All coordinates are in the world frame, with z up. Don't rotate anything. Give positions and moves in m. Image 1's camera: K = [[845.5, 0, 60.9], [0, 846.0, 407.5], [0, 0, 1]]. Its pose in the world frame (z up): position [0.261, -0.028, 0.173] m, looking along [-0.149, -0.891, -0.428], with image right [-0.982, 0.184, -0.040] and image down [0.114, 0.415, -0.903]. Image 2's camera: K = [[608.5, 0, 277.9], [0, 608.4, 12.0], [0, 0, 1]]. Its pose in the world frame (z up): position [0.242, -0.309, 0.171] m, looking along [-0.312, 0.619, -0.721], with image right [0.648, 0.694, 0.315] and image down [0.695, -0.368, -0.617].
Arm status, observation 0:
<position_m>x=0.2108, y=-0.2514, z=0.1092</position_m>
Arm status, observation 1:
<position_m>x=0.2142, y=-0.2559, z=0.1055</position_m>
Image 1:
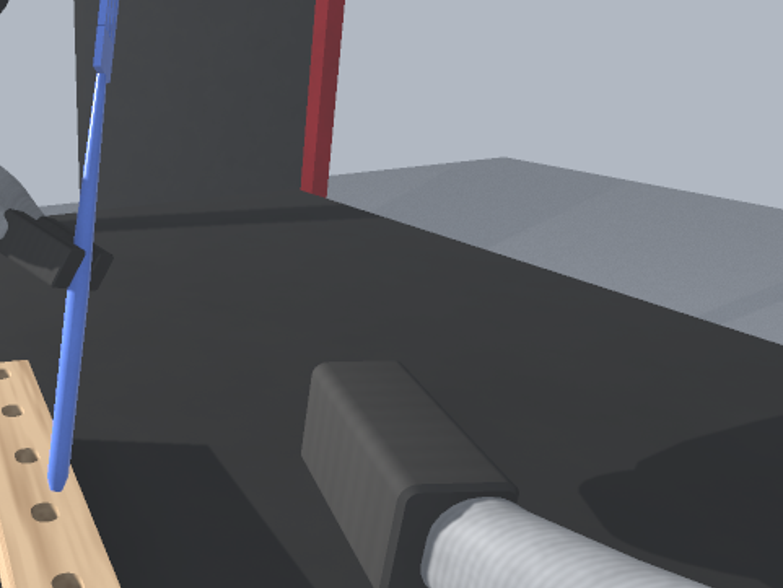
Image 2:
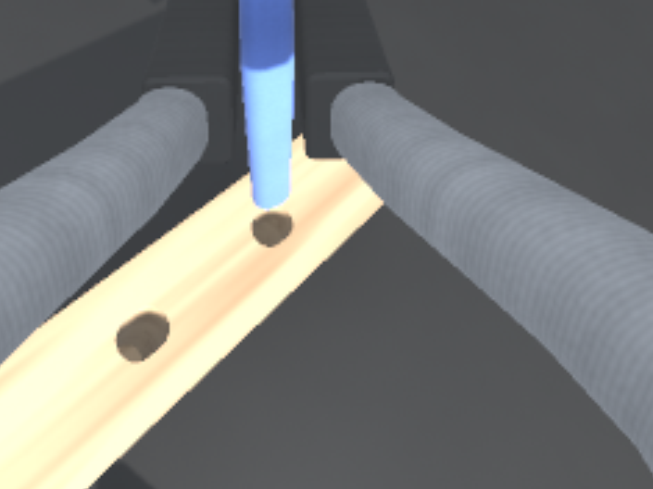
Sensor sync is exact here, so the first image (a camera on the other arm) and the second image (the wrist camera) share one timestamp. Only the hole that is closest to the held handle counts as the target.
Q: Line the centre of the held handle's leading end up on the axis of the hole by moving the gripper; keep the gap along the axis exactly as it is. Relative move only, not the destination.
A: x=0.0038, y=0.0001, z=0.0000
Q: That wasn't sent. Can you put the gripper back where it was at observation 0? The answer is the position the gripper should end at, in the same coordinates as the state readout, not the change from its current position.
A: x=0.2108, y=-0.2514, z=0.1092
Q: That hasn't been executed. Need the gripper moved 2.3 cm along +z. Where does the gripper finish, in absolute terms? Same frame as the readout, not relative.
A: x=0.2142, y=-0.2559, z=0.1285
